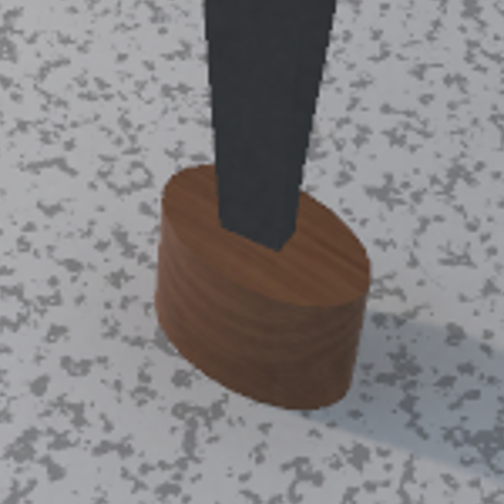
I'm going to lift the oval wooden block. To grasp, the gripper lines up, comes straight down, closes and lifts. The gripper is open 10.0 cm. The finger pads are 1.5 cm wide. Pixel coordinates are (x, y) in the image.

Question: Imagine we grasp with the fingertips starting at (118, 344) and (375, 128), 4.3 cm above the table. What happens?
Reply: The fingers miss it, and close on air.
